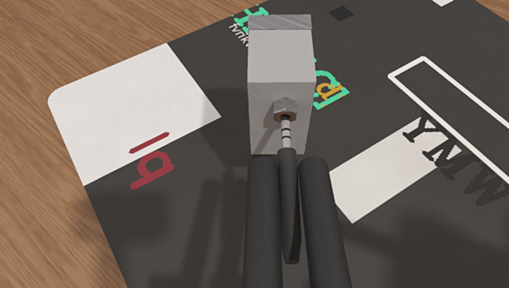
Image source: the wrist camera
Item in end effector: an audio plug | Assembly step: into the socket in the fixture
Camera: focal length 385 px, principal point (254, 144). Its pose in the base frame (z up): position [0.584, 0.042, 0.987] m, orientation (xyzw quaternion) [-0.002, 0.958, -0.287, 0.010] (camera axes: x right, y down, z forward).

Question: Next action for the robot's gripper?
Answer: It's lined up and straight, so slide it straight in.
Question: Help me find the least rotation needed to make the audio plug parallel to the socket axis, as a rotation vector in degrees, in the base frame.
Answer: [0, 0, 0]
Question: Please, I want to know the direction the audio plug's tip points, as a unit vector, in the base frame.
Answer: [0.00, -1.00, 0.00]
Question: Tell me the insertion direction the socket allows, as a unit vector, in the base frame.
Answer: [0.00, -1.00, 0.00]
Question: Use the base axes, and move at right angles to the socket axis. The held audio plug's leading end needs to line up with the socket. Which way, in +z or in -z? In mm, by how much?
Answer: +z, 0.3 mm
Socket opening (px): (285, 117)
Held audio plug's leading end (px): (285, 121)
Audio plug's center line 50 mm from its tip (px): (291, 249)
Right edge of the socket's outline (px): (290, 116)
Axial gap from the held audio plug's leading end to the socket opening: 2.0 mm
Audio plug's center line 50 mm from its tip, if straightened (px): (291, 249)
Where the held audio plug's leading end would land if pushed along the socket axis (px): (285, 117)
